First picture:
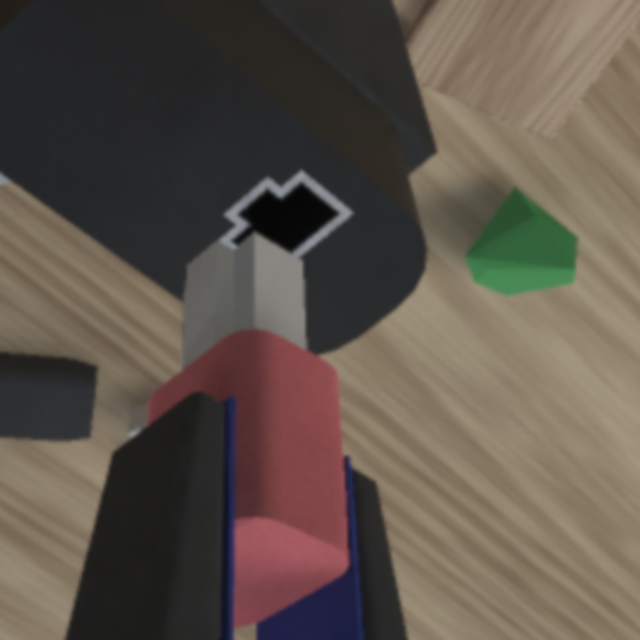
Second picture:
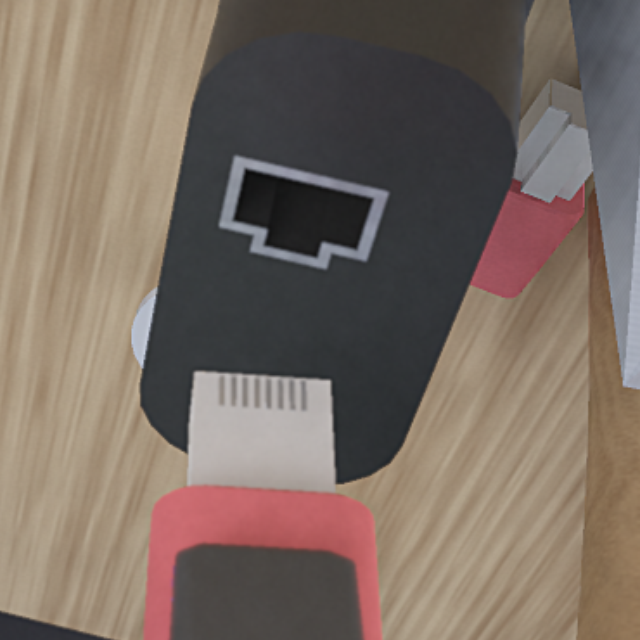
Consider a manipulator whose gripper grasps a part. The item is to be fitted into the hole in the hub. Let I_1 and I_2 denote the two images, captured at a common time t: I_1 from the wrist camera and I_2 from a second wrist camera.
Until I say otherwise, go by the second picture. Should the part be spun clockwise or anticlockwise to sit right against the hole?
clockwise
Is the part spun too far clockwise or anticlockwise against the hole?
anticlockwise
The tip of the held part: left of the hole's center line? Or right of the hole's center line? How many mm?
Left, 1 mm
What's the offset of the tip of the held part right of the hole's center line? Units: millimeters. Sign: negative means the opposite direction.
-1
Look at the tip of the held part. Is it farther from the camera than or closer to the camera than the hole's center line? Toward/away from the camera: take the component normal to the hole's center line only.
Farther
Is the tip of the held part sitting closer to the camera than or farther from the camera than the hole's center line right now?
Farther
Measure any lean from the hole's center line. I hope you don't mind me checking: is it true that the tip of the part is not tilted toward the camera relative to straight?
Yes
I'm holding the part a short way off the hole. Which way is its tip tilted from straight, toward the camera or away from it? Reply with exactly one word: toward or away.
away
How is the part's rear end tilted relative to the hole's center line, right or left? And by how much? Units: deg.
Right, 8°
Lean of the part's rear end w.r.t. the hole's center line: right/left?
Right
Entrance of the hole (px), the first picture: (285, 227)
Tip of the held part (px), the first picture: (242, 274)
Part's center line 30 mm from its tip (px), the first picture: (242, 520)
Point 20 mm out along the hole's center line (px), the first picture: (298, 338)
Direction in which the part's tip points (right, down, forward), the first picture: [0.00, -0.72, 0.69]
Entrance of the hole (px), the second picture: (302, 209)
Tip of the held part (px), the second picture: (258, 400)
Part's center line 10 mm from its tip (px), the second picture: (259, 489)
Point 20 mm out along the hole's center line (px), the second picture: (270, 376)
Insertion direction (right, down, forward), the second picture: [0.15, -0.75, 0.65]
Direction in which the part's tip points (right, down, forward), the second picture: [0.00, -0.72, 0.69]
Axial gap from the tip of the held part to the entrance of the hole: 16 mm
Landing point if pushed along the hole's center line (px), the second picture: (284, 270)
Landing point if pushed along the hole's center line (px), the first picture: (236, 187)
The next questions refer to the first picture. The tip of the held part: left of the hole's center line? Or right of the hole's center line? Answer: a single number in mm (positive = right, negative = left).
-5
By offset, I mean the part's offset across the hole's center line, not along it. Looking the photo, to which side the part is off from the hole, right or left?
Left
